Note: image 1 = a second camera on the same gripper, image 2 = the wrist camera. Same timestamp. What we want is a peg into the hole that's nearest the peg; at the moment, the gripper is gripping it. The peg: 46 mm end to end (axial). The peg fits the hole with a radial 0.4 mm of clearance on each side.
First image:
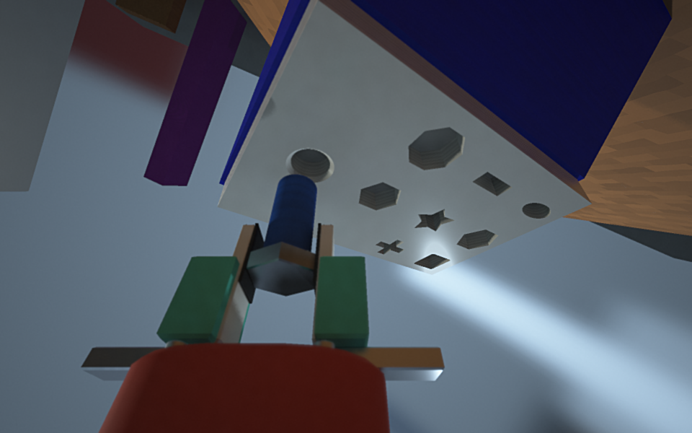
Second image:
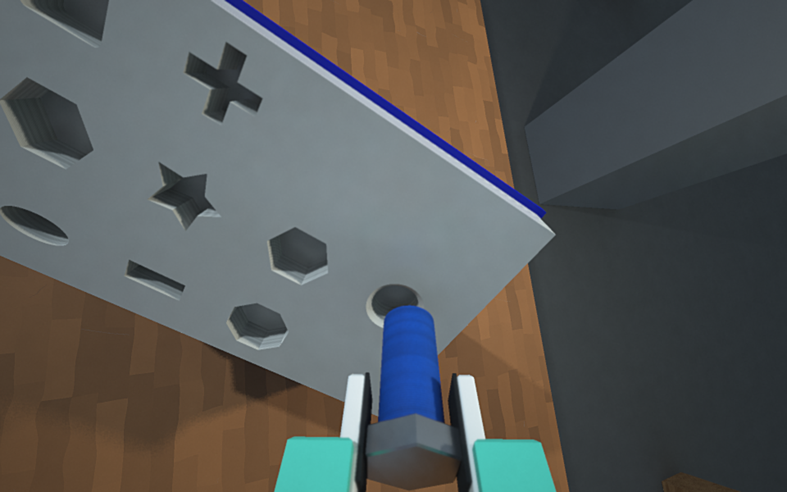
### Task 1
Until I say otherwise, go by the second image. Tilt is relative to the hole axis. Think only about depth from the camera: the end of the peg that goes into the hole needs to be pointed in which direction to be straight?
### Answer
Away from the camera

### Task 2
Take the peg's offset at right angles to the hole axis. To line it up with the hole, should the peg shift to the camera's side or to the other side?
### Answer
the other side

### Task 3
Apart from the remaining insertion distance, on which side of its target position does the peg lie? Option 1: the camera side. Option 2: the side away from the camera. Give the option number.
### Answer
1

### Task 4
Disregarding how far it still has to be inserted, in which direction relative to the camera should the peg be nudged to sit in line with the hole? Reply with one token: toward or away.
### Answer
away

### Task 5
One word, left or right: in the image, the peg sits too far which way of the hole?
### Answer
right
